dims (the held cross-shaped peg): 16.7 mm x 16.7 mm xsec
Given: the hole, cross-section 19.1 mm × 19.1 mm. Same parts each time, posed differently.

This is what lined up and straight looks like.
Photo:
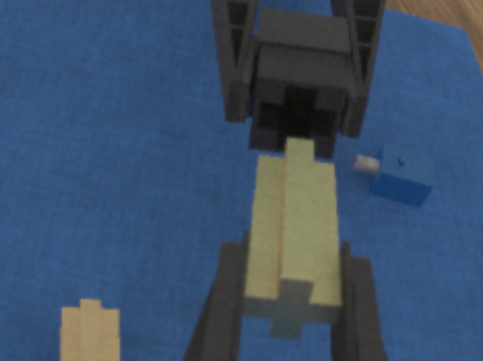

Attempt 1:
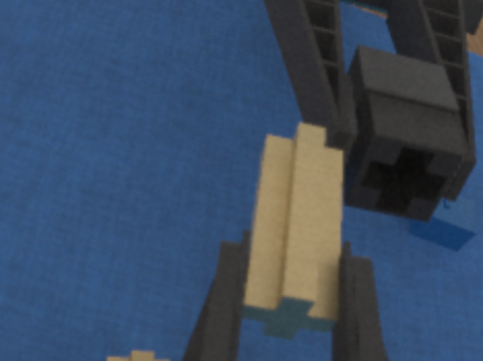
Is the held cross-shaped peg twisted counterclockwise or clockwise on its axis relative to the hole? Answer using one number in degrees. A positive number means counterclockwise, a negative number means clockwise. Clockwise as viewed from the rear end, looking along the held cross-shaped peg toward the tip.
1
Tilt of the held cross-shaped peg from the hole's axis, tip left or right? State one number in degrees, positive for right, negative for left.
5
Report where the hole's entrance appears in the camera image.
x=403, y=181
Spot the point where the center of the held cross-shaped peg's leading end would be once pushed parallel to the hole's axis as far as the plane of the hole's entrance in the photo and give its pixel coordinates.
x=302, y=146

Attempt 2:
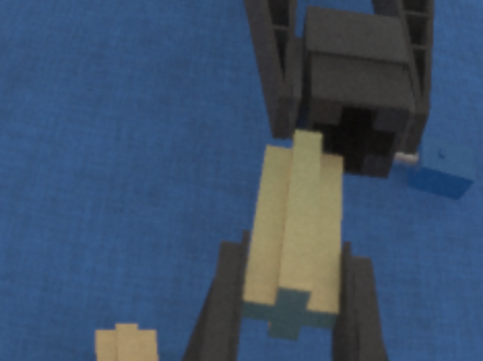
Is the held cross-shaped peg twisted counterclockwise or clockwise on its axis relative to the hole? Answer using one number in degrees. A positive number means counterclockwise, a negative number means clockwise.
0
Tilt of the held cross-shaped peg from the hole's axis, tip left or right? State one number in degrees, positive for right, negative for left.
3
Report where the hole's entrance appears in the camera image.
x=352, y=140
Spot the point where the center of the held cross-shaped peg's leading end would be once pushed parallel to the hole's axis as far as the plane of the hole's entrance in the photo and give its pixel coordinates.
x=303, y=140

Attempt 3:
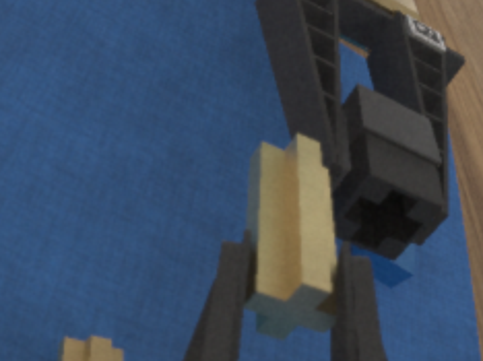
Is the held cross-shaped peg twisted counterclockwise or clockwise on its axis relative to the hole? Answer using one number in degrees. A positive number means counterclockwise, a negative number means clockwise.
-1
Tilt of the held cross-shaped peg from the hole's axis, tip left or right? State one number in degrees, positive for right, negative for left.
-2
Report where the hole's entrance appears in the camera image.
x=383, y=220
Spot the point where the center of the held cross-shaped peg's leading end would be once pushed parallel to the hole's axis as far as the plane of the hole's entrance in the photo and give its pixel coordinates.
x=289, y=154
